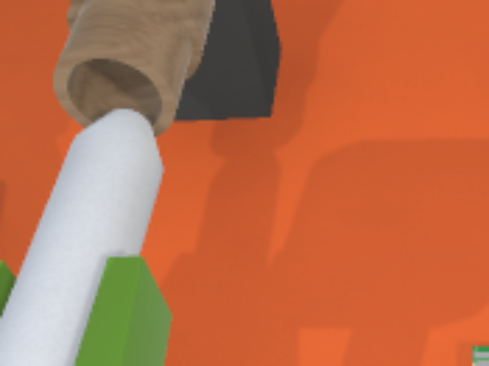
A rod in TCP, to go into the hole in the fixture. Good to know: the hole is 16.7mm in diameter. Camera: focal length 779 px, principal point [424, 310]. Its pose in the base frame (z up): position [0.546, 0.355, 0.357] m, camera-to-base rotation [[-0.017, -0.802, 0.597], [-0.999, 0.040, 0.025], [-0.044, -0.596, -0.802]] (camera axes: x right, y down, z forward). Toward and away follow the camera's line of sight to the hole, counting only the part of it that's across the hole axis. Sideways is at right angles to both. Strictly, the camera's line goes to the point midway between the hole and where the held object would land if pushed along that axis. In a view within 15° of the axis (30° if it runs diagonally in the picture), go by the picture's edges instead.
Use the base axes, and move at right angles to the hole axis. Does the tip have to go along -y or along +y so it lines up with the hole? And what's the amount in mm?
0.9 mm +y
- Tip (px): [129, 126]

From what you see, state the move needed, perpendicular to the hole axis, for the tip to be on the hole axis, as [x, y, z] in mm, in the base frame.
[0.0, 0.9, 5.7]
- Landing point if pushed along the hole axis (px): [131, 121]

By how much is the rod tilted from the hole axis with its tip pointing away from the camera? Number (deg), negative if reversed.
0

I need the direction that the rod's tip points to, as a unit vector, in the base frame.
[1.00, -0.01, -0.01]

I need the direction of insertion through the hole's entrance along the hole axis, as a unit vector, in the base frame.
[1.00, 0.00, 0.00]
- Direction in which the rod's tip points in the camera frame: [0.00, -0.80, 0.60]
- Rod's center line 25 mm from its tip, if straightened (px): [98, 224]
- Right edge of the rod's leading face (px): [151, 135]
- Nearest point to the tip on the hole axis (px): [113, 102]
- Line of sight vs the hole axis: 42°
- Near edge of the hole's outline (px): [126, 63]
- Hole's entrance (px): [115, 97]
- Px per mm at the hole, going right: 6.0

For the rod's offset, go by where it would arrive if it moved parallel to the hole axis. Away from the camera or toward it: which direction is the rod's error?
Away from the camera.
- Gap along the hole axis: 1.6 mm
